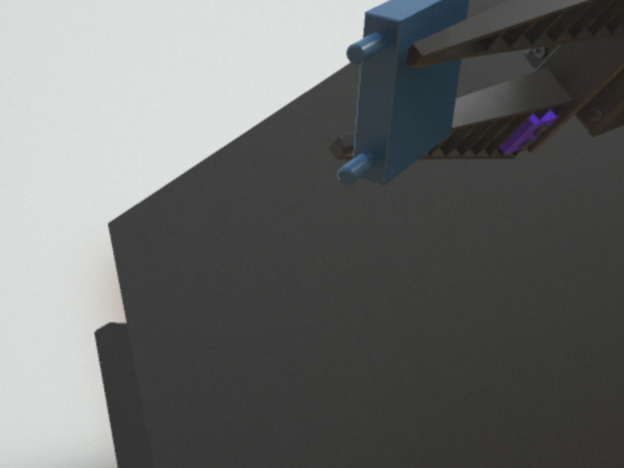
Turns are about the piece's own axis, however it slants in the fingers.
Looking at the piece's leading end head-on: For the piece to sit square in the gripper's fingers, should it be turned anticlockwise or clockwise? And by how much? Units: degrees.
clockwise, 31.7 degrees
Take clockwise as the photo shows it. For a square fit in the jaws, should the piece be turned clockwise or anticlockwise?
clockwise
